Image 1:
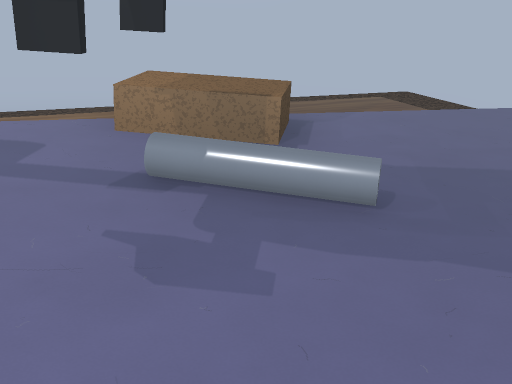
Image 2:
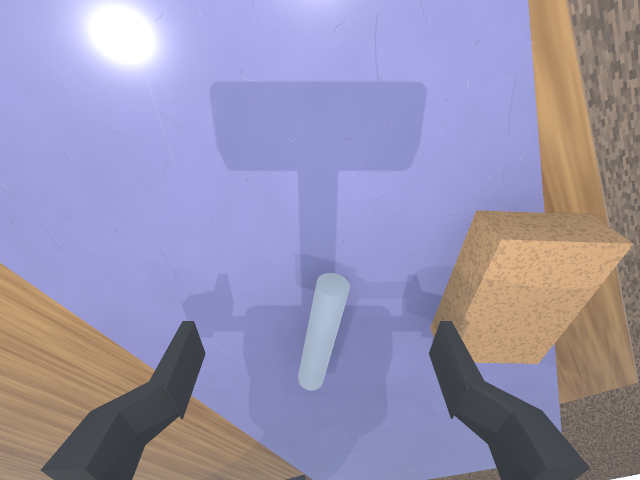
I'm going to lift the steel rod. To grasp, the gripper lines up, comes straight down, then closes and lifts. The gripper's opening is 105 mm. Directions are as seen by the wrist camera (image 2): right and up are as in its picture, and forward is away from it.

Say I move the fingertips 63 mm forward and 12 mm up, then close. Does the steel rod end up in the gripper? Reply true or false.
true

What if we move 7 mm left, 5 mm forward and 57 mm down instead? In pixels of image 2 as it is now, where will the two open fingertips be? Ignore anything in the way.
[190, 456] and [415, 455]

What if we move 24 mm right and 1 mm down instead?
[253, 340] and [486, 340]

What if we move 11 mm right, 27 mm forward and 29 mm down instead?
[241, 376] and [436, 376]

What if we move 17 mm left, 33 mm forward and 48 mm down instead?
[192, 404] and [381, 404]
